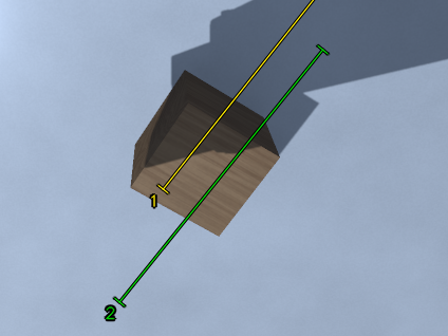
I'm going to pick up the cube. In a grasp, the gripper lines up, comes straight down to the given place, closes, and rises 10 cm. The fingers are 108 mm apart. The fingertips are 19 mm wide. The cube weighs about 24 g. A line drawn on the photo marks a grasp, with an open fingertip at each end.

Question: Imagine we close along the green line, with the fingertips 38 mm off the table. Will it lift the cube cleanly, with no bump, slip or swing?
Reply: No
